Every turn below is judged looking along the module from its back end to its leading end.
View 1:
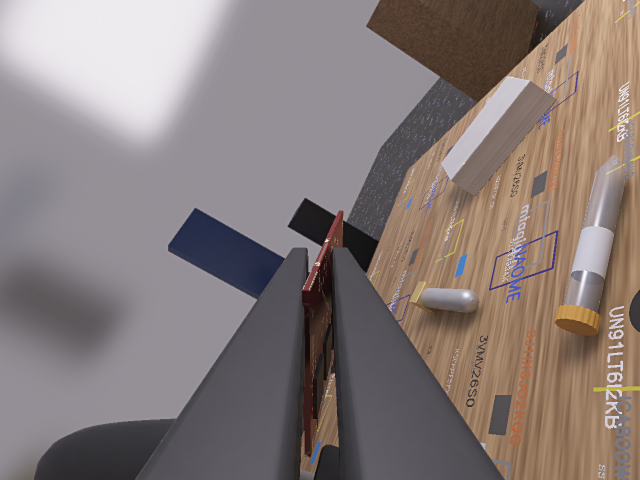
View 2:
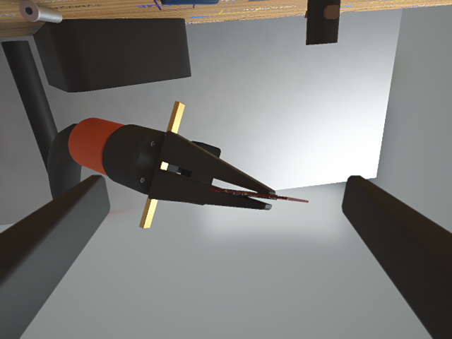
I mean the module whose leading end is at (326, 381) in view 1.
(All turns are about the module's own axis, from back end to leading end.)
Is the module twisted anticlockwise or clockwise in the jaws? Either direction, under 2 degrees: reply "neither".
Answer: Clockwise

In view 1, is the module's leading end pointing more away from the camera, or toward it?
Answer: Away

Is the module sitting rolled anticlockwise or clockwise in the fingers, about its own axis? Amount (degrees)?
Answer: 10 degrees clockwise
